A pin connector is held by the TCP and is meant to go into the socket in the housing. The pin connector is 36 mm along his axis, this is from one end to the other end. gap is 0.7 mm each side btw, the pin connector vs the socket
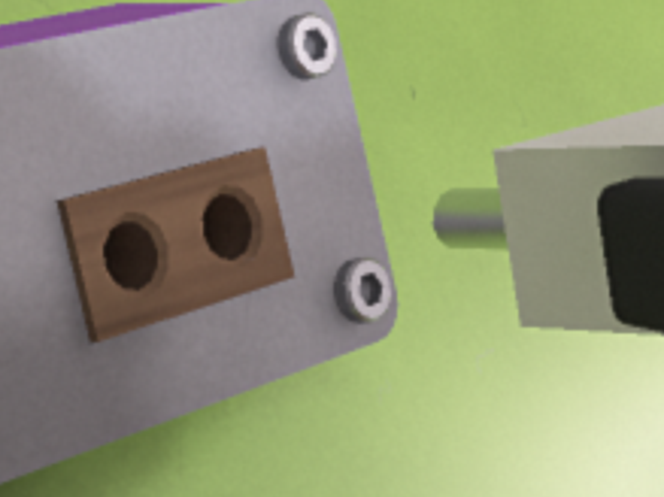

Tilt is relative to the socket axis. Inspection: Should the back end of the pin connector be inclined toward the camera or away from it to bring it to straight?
The back end should be inclined 8° away from the camera.

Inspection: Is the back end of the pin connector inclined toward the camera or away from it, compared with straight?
The back end is inclined 8° toward the camera.

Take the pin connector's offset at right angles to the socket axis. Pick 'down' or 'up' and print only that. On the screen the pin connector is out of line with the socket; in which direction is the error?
down

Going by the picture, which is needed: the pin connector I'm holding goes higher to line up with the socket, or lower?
higher

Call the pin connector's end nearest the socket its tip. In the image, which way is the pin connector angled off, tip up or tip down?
Tip up

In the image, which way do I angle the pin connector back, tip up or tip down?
Tip down

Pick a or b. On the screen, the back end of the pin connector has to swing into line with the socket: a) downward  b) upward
b

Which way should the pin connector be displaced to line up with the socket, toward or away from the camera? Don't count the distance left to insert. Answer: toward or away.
toward

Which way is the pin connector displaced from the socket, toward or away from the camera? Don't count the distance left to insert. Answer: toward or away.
away
